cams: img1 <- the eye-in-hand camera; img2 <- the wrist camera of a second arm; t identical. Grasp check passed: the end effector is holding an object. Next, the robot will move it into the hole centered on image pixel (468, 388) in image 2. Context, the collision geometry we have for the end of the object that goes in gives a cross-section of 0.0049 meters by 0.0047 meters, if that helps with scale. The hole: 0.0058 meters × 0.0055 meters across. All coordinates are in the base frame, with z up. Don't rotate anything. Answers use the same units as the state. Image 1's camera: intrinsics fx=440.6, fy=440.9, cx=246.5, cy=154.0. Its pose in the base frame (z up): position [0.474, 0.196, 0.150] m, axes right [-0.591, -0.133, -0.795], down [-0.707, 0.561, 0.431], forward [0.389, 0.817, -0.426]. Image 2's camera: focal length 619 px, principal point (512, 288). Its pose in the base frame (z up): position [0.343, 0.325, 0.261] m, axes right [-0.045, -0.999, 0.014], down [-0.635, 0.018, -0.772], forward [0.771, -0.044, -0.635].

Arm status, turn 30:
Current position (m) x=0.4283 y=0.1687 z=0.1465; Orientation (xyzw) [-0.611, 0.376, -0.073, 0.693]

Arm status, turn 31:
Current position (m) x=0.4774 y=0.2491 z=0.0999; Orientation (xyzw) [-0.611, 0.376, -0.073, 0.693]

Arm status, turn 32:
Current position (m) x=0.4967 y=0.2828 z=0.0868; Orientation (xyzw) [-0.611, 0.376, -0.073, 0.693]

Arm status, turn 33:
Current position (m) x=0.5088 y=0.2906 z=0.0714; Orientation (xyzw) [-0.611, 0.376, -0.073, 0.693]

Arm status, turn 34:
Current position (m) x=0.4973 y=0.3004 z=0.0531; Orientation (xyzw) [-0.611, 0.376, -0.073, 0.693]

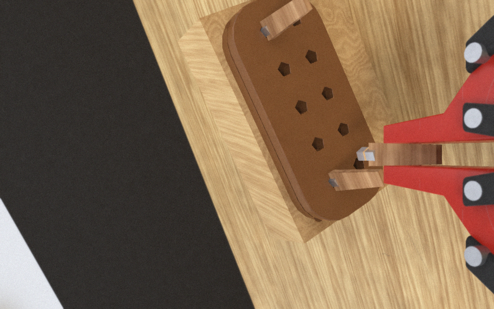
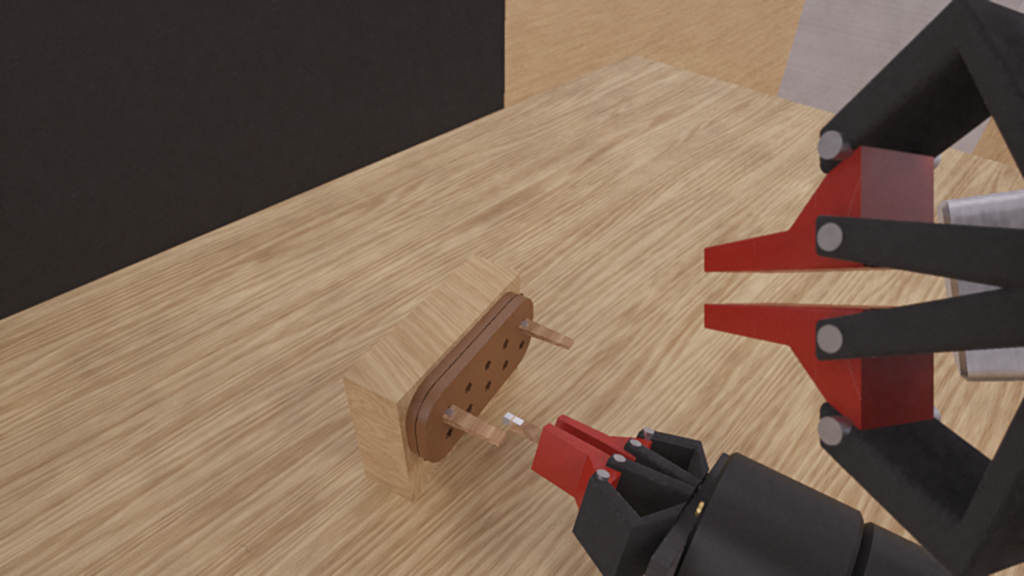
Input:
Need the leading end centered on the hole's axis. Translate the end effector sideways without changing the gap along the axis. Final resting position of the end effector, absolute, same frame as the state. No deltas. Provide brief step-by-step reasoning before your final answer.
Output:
Now at x=0.4973 y=0.3004 z=0.0531
Move by x=0.0053 y=-0.0034 z=-0.0009
x: 0.4973 + 0.0053 = 0.5026
y: 0.3004 - 0.0034 = 0.2970
z: 0.0531 - 0.0009 = 0.0522
Answer: x=0.5026 y=0.2970 z=0.0522
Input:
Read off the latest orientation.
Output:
[-0.611, 0.376, -0.073, 0.693]
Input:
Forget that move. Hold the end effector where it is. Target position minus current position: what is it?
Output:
x=0.0000 y=0.0000 z=0.0000
